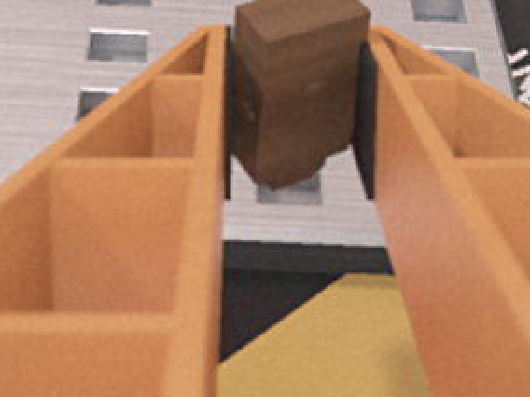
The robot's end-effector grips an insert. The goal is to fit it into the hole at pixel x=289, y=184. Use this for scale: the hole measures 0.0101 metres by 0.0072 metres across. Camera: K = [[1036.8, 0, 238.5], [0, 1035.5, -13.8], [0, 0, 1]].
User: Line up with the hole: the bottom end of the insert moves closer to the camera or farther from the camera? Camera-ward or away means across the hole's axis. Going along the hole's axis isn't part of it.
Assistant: farther
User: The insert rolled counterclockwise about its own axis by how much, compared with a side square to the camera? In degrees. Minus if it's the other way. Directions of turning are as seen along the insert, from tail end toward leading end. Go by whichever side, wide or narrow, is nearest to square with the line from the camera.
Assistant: 36
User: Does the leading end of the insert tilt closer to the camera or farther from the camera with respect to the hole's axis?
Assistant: closer
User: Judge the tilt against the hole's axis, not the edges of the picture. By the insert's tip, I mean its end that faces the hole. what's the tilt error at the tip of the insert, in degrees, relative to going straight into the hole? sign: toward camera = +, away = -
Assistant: +6°
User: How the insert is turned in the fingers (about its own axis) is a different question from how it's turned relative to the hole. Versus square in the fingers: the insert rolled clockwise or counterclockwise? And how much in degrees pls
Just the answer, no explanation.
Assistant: 29° counterclockwise
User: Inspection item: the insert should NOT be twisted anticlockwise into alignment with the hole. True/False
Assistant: True
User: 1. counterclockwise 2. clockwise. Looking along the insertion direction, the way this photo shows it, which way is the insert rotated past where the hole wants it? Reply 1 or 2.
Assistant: 1
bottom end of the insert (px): [283, 174]
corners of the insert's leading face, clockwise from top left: [256, 171], [295, 157], [311, 177], [271, 192]
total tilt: 6°
